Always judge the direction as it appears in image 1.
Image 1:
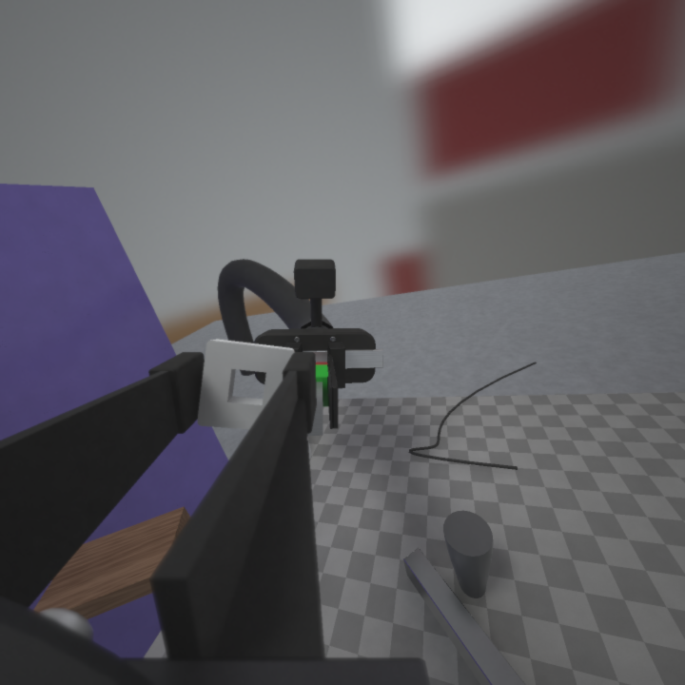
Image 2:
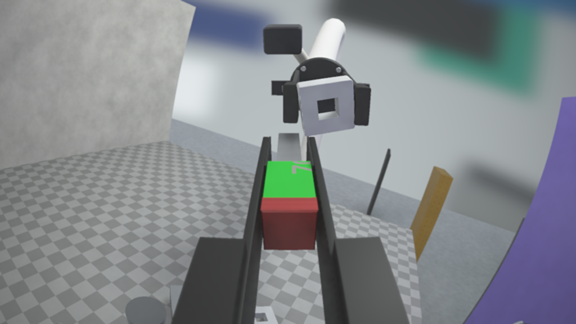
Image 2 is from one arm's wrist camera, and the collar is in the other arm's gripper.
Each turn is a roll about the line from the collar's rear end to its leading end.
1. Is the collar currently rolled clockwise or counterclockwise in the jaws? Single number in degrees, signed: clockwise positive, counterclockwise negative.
8
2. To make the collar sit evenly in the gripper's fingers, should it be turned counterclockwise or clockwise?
counterclockwise
